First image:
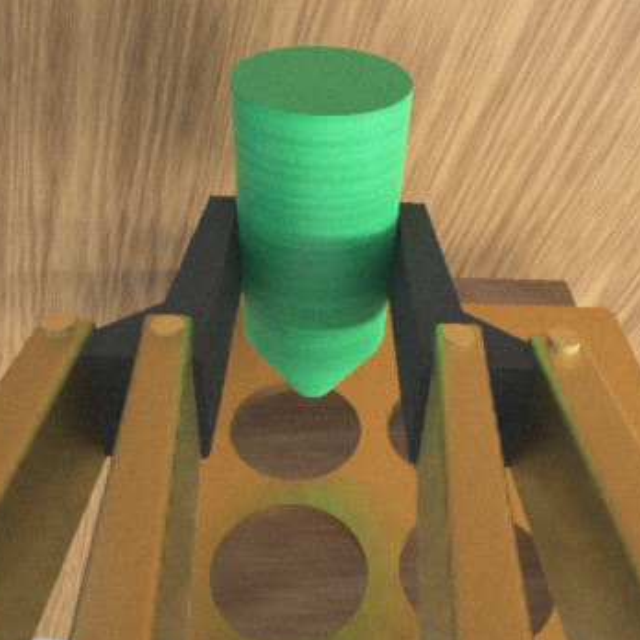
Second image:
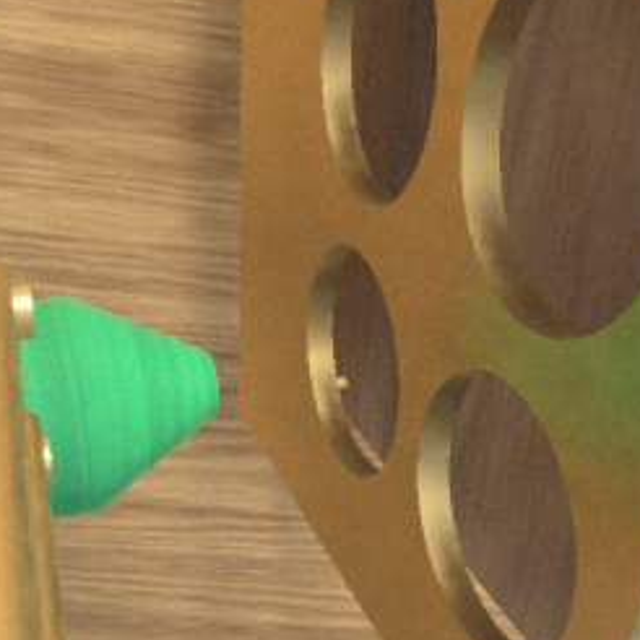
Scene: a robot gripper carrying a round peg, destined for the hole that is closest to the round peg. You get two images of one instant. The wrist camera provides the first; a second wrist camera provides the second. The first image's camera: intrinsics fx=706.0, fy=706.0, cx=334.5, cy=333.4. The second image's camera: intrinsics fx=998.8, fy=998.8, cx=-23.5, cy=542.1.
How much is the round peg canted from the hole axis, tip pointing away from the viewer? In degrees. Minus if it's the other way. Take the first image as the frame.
0
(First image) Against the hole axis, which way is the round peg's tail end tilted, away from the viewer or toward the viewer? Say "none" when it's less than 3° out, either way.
none
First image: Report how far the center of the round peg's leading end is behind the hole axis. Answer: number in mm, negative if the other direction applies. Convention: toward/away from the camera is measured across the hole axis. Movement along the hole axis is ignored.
-6
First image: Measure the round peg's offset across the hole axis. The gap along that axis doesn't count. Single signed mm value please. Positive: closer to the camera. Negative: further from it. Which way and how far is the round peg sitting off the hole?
6
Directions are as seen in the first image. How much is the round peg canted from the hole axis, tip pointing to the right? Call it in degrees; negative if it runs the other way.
0
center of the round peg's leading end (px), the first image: (312, 383)
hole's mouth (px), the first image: (295, 427)
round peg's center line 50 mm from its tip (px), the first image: (318, 196)
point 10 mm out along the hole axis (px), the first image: (295, 400)
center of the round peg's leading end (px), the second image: (209, 383)
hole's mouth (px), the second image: (348, 363)
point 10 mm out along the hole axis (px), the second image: (281, 374)
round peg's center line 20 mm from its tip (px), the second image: (70, 407)
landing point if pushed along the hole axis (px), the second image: (366, 356)
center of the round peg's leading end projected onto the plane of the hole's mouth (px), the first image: (310, 445)
